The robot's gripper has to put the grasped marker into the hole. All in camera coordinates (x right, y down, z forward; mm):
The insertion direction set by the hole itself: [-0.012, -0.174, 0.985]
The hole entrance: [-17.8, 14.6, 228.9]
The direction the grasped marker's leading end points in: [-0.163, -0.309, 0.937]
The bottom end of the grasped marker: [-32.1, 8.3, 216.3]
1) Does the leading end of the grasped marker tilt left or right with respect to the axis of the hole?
Left
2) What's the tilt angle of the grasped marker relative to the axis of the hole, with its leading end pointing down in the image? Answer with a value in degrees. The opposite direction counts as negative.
-8
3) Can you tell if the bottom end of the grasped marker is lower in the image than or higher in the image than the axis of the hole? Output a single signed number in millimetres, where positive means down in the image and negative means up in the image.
-8.5
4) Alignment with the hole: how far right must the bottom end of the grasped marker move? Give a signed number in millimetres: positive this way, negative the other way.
+14.5
